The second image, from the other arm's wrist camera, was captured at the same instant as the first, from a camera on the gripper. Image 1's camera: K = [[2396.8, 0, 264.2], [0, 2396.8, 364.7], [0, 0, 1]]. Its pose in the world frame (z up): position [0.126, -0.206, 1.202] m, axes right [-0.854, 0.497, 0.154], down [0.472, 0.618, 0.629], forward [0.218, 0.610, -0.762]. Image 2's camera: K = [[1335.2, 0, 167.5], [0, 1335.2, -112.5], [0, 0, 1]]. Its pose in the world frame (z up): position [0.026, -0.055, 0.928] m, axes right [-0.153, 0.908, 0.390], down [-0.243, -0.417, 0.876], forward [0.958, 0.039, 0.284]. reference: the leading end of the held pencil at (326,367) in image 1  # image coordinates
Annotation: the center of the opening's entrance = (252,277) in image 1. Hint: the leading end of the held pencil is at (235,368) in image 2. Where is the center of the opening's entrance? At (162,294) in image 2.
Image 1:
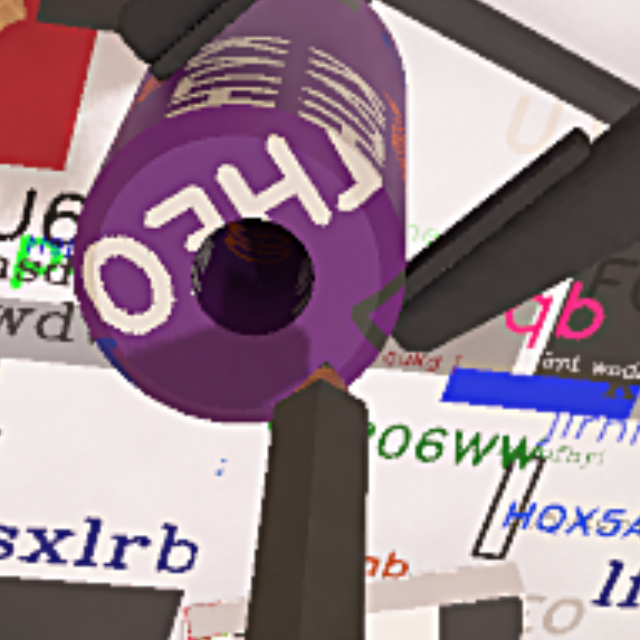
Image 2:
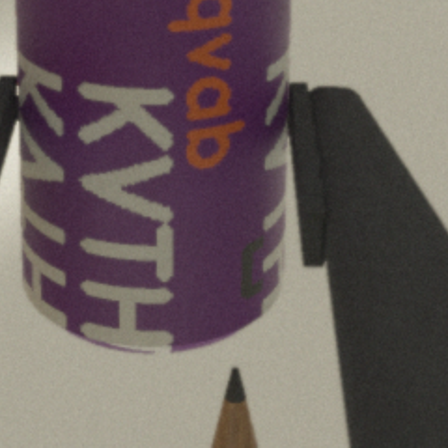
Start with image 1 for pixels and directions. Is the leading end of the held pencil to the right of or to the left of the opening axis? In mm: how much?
Right, 8.2 mm
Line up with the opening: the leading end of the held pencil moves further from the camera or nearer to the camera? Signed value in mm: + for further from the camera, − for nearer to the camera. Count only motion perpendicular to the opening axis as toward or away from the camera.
-4.7
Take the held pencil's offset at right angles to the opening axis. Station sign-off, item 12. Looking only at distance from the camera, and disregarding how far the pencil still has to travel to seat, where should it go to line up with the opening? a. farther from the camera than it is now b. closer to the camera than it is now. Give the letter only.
b
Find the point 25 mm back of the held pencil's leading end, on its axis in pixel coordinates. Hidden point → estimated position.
(318,468)
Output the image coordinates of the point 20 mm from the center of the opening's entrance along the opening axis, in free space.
(238,344)
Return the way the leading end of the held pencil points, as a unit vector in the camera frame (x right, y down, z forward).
[0.05, -0.34, 0.94]
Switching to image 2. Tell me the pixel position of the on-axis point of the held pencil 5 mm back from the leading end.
(235,403)
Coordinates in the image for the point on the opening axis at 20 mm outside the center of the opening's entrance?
(161,432)
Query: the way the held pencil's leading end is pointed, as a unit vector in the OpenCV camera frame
[-0.01, -0.97, -0.24]
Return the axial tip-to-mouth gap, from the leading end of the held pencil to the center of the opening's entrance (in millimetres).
9.3 mm
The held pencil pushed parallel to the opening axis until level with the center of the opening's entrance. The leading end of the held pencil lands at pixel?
(236,303)
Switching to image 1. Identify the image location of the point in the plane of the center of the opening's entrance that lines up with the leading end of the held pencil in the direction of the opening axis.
(329,335)
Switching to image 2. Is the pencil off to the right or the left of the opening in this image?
The right
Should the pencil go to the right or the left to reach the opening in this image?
The left
